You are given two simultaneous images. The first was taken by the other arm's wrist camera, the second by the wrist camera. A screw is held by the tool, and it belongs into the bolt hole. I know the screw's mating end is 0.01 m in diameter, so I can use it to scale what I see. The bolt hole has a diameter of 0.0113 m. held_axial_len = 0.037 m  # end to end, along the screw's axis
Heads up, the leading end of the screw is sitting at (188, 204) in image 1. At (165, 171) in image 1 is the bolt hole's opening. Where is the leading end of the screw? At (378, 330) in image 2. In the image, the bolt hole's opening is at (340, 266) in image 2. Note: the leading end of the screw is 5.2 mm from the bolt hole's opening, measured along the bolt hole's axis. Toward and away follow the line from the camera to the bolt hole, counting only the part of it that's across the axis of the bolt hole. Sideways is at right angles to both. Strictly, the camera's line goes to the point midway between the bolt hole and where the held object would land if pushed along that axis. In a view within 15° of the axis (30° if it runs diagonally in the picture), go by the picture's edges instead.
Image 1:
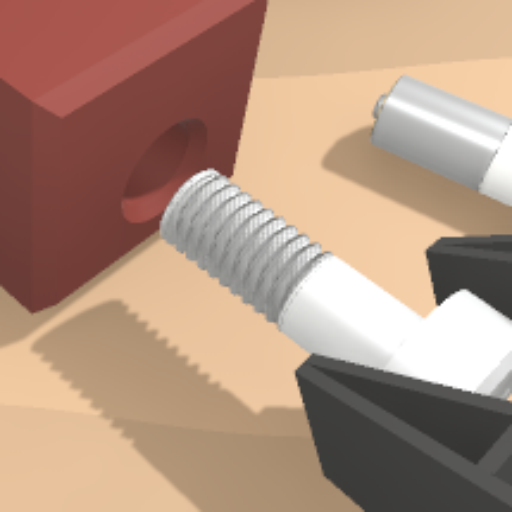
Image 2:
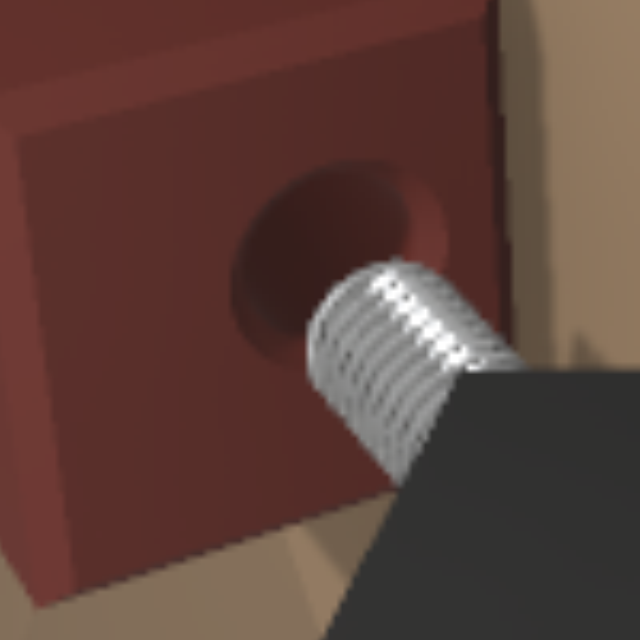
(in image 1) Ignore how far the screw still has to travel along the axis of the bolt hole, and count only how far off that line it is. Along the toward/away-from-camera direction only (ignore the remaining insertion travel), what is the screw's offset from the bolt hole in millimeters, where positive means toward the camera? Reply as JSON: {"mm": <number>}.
{"mm": 1}
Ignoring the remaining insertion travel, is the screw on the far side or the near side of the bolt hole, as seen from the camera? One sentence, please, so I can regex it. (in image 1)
It is on the near side.
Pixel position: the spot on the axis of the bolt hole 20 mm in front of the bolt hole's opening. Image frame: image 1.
(304, 271)
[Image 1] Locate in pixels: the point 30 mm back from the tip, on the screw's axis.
(415, 374)
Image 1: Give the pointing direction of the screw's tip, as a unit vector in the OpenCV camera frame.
[-0.68, -0.54, 0.50]
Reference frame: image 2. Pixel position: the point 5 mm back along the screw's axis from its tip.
(414, 370)
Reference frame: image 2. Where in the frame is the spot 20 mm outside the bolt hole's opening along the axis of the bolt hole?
(486, 425)
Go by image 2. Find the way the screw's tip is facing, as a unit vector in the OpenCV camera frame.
[-0.50, -0.39, 0.78]
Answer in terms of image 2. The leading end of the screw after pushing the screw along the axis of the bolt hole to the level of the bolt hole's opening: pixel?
(343, 291)
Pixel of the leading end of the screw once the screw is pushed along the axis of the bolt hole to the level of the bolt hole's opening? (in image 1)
(154, 179)
